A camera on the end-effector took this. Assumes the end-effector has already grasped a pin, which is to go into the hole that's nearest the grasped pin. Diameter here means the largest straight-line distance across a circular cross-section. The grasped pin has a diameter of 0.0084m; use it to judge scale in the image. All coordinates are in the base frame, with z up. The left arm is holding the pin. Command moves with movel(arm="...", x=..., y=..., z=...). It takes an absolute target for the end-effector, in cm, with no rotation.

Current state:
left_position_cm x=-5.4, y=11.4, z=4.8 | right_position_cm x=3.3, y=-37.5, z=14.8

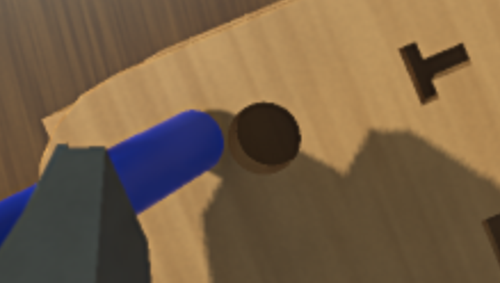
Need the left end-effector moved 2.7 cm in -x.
movel(arm="left", x=-8.1, y=11.4, z=4.8)
